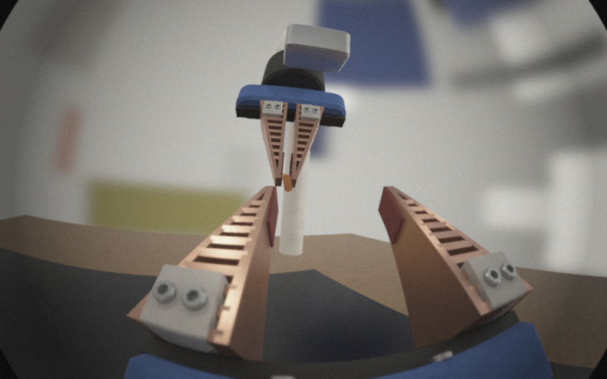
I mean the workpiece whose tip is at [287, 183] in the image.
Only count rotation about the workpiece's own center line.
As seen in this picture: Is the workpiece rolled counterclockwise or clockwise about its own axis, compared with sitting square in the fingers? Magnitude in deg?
counterclockwise, 13.8°
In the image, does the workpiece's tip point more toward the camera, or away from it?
toward
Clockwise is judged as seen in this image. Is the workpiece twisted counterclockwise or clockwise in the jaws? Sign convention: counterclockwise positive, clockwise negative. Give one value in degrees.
13.8
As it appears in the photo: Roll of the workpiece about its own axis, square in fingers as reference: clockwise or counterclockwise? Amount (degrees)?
counterclockwise, 13.8°
